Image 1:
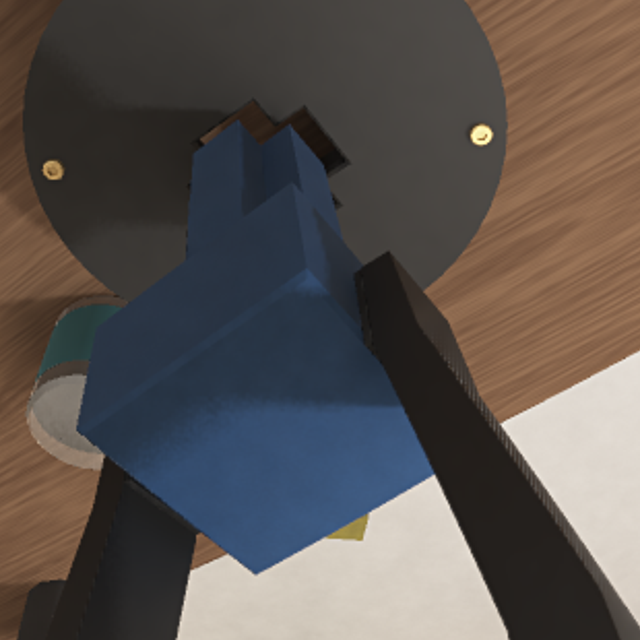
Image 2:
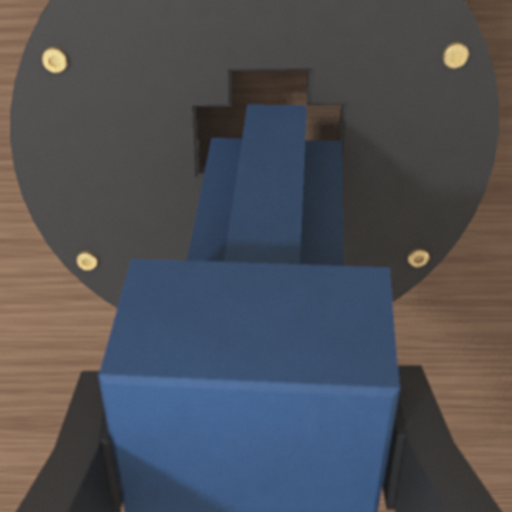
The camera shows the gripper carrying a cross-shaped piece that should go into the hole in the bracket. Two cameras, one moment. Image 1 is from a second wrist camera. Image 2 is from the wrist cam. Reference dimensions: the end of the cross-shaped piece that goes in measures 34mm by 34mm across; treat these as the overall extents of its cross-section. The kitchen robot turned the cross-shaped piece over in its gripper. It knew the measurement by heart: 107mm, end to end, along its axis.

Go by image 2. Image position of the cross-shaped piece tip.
[275, 165]

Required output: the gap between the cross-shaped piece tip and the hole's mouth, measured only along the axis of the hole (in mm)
7 mm

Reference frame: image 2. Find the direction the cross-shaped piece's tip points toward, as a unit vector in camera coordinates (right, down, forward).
[0.09, -0.71, 0.70]

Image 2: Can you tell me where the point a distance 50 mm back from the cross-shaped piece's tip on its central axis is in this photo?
[265, 281]

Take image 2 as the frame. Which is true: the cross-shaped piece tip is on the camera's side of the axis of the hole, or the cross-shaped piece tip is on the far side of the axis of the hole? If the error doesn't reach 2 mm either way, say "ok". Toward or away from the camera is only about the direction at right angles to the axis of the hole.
far side

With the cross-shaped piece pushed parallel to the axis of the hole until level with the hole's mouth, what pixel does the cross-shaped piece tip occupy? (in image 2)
[274, 151]

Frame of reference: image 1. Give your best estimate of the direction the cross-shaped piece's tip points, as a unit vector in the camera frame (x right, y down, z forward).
[-0.03, -0.57, 0.82]

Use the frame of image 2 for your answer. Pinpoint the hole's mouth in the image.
[268, 142]

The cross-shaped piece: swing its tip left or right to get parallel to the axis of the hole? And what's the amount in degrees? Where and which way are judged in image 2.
left, 5°

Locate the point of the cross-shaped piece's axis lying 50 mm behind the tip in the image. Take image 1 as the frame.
[264, 275]

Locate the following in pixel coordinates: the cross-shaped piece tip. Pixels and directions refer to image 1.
[256, 182]

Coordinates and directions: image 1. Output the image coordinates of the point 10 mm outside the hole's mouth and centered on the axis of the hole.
[267, 191]

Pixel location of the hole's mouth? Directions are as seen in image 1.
[268, 174]

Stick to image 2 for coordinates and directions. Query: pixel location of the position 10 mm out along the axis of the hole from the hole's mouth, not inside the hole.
[270, 161]

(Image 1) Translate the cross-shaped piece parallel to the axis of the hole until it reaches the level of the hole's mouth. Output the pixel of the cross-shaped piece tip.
[257, 170]

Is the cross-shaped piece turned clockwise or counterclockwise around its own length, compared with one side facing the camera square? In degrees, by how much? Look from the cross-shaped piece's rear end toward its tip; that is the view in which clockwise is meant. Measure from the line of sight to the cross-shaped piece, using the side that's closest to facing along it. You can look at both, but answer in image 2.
counterclockwise, 4°

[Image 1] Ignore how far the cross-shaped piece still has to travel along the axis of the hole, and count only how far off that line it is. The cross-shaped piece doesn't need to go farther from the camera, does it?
Yes, it does.

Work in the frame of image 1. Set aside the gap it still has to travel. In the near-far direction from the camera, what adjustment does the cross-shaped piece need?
Move it farther from the camera.
